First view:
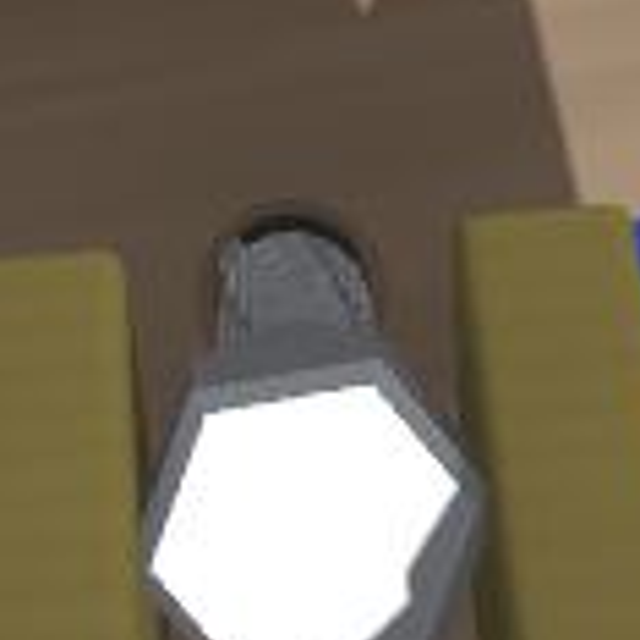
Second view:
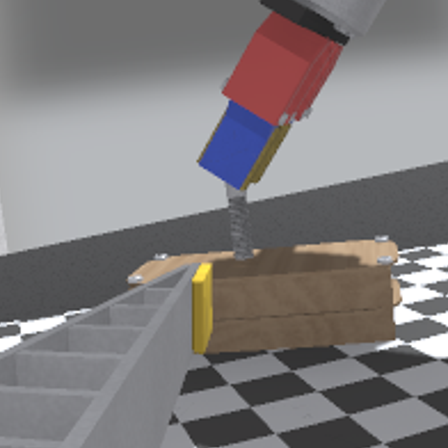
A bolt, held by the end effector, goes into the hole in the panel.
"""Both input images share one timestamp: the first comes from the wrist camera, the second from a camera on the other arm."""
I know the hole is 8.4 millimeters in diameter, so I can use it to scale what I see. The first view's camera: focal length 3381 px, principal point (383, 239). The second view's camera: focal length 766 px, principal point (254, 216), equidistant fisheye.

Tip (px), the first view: (293, 306)
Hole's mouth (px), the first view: (292, 295)
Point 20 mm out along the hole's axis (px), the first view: (298, 371)
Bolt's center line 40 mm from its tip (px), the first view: (309, 487)
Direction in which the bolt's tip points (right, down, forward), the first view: [-0.04, -0.16, 0.99]
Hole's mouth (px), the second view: (244, 264)
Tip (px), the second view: (244, 257)
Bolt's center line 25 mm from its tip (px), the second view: (236, 193)
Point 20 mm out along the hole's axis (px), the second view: (238, 213)
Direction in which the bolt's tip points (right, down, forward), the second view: [0.11, 0.98, 0.15]
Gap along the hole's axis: 2.7 mm
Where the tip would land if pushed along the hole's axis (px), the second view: (244, 264)
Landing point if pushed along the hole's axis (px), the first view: (292, 296)

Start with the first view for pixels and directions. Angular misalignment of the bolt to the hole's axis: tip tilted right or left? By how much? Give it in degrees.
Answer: 0.0 degrees
